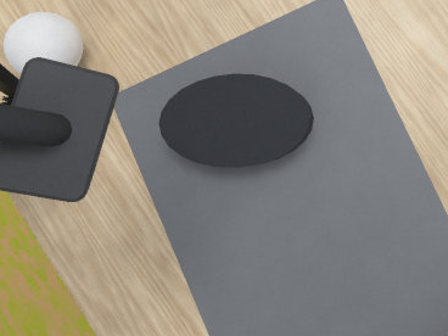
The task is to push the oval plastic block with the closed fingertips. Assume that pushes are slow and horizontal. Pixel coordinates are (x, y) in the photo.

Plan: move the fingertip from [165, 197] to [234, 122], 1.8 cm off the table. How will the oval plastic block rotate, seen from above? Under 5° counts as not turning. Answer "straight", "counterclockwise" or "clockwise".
straight
